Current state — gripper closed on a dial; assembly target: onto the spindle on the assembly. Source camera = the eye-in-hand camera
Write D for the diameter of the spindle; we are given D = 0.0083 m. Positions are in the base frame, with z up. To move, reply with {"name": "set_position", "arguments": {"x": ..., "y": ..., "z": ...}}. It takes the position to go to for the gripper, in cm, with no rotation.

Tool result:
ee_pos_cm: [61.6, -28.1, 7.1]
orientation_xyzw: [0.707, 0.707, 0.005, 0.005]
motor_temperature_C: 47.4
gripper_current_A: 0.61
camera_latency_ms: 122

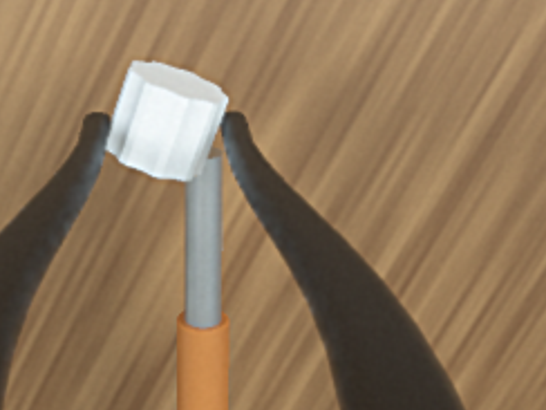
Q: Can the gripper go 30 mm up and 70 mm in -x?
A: {"name": "set_position", "arguments": {"x": 54.6, "y": -28.1, "z": 10.1}}
